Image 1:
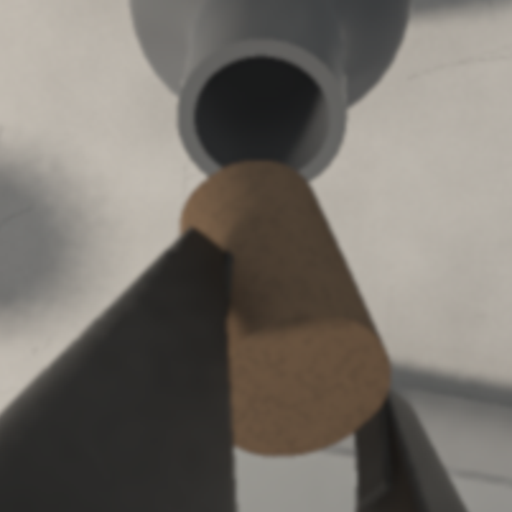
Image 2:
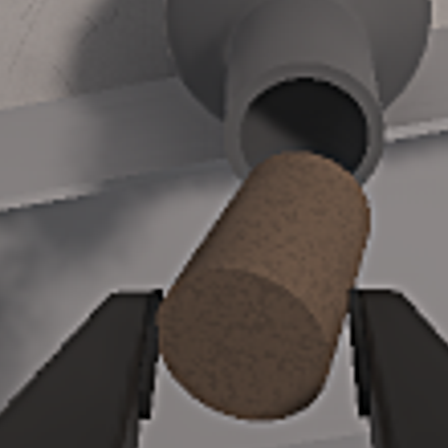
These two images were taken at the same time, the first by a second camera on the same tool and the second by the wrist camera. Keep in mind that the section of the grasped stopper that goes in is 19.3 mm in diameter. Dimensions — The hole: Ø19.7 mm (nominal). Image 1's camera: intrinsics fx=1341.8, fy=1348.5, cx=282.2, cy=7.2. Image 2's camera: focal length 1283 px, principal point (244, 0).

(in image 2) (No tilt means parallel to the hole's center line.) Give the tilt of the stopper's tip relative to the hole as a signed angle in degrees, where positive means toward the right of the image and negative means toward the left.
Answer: +16°
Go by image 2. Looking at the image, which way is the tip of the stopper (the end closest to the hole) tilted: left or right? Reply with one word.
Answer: right
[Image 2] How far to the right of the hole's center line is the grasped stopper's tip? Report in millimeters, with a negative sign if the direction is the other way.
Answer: -1
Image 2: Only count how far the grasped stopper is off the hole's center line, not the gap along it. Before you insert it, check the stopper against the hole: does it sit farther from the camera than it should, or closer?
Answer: Closer
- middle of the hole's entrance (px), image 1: (261, 118)
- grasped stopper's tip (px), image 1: (249, 218)
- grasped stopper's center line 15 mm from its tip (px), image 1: (273, 298)
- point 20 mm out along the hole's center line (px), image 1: (257, 184)
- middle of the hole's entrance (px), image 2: (304, 137)
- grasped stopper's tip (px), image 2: (305, 211)
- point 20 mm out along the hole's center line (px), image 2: (308, 202)
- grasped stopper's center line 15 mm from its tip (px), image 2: (275, 275)
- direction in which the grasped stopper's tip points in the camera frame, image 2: [0.29, -0.37, 0.89]
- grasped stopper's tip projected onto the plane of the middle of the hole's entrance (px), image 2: (300, 126)
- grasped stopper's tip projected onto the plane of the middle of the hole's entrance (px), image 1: (256, 129)
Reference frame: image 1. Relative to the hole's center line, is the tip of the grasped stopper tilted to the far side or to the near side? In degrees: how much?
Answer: near side, 9°
